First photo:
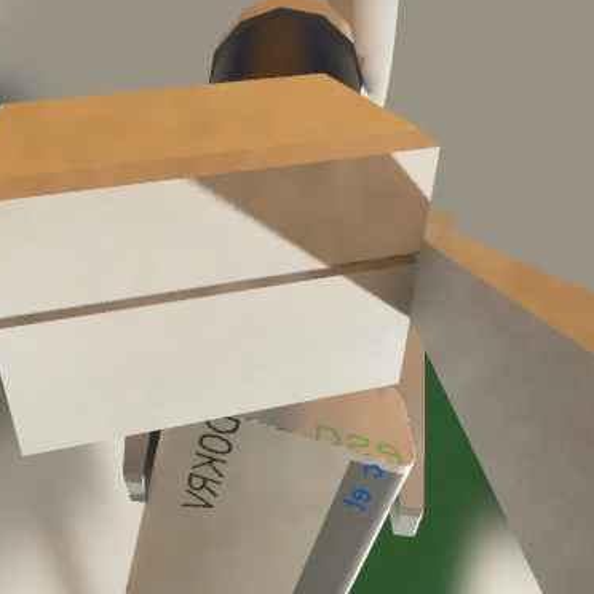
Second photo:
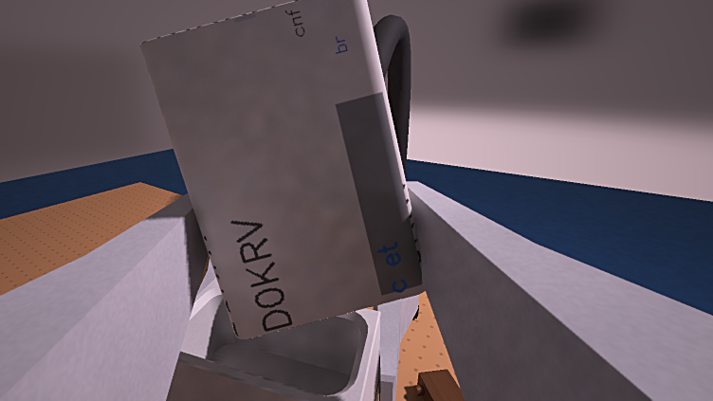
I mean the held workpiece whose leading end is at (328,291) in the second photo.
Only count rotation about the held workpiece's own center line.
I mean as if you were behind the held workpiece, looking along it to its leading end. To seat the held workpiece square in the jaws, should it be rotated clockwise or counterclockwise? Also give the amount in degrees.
clockwise, 2 deg
